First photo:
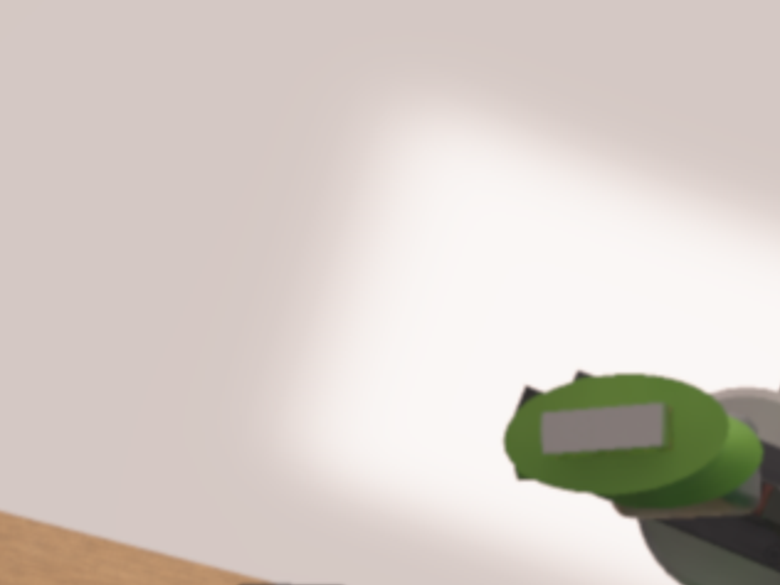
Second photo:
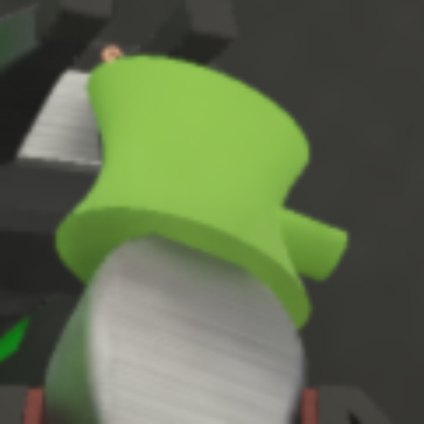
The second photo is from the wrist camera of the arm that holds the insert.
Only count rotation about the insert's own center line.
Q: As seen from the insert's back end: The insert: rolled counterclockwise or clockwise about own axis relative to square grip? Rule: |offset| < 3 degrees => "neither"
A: Clockwise
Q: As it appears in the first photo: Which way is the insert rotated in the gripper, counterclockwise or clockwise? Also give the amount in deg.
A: Counterclockwise, 25 degrees
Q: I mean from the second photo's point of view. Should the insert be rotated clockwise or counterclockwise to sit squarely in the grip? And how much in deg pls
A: Counterclockwise, 25 degrees
